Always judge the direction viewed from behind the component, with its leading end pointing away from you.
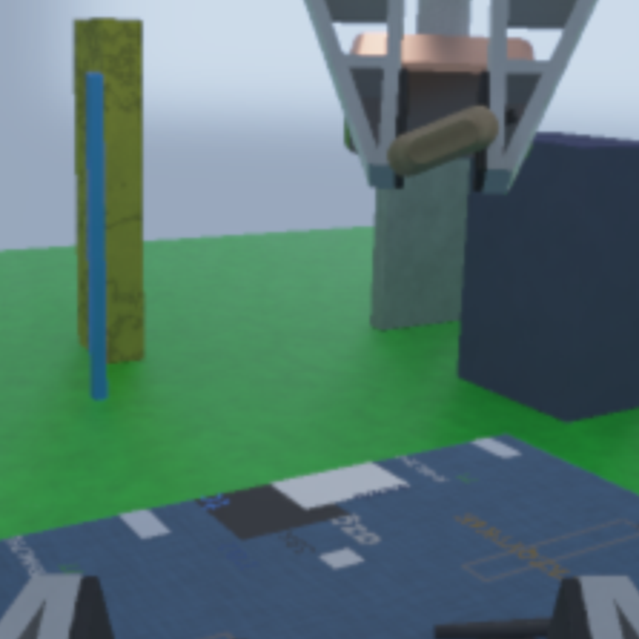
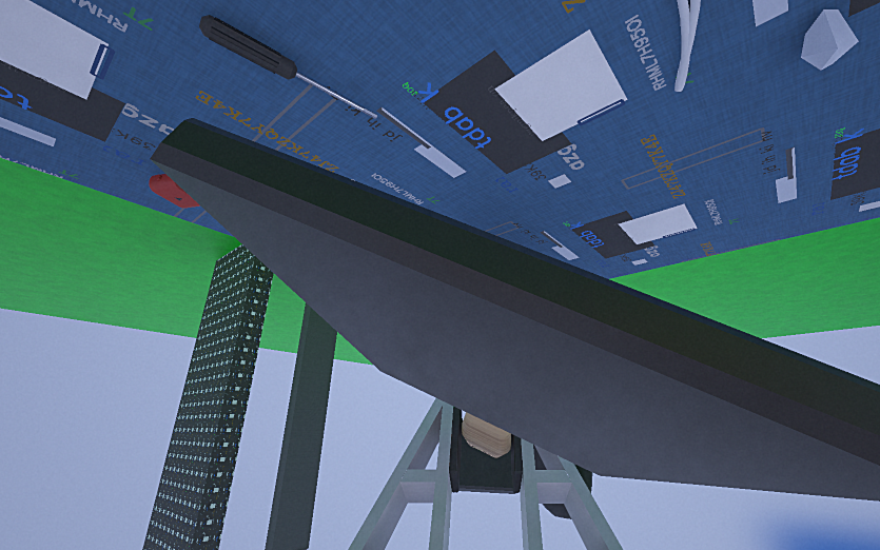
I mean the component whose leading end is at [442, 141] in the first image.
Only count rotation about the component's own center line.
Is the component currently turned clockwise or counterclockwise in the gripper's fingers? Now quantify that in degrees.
Clockwise, 24.2°
